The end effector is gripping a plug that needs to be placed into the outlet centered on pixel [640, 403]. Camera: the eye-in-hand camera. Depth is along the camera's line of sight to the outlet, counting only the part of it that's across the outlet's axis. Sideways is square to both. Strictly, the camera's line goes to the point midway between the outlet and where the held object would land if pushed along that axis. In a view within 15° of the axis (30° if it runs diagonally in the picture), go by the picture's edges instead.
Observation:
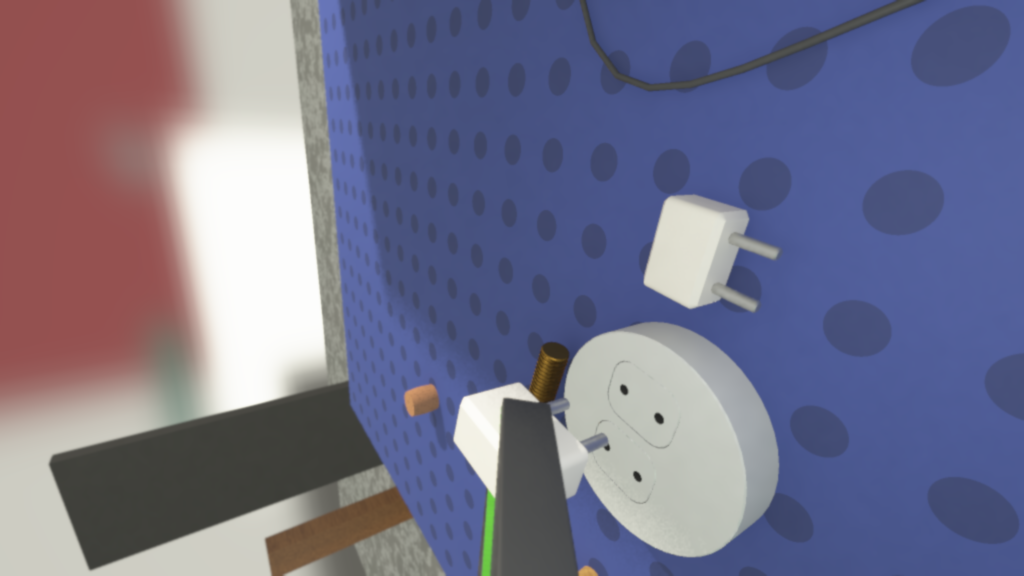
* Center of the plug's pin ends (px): (584, 420)
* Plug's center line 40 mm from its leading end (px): (488, 456)
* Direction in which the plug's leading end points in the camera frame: [0.80, -0.10, 0.59]
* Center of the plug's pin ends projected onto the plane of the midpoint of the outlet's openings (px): (658, 390)
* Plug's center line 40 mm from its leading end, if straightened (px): (485, 461)

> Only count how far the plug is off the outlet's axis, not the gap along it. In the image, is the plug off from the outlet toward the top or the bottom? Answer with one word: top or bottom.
top

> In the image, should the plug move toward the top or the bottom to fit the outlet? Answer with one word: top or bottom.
bottom

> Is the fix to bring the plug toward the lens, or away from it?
Away from the lens, 12 mm.

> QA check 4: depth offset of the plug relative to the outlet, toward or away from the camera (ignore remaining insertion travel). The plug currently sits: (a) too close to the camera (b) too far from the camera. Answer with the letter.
a

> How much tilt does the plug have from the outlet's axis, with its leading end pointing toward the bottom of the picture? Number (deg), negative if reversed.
1.2

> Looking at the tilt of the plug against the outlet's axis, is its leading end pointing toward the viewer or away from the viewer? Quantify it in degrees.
Away, 4.6°
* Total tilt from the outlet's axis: 4.8°
